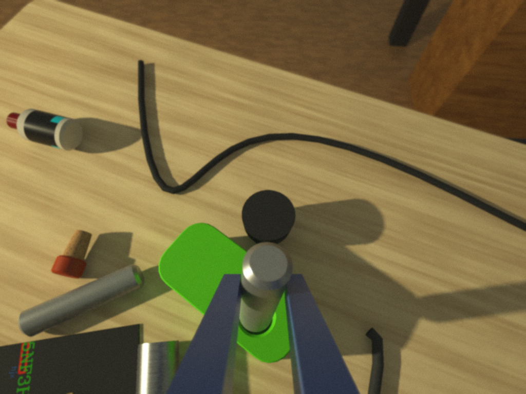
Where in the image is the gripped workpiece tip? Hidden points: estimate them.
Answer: (255, 315)
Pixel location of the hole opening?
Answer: (256, 316)
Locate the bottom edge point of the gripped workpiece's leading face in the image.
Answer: (255, 328)
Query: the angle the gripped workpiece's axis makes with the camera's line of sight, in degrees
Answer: 13
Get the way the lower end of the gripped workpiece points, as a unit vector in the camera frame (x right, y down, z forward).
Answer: [-0.08, 0.54, 0.84]
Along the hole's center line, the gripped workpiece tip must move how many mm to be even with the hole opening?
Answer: Can't tell exactly when looking along the axis: about 6 to 24 mm. A side view would settle it.
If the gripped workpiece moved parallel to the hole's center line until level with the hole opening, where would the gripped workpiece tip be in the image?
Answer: (255, 317)
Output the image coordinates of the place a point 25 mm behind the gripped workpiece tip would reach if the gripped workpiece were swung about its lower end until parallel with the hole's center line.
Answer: (255, 310)
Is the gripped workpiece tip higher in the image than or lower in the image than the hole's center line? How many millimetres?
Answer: 0.5 mm lower
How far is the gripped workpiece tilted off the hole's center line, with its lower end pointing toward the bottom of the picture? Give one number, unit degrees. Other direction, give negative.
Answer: 8
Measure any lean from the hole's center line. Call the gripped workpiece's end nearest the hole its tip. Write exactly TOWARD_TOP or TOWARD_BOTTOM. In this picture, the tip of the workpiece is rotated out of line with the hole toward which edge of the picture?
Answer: TOWARD_BOTTOM
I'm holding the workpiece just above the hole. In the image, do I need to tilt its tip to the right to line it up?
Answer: Yes
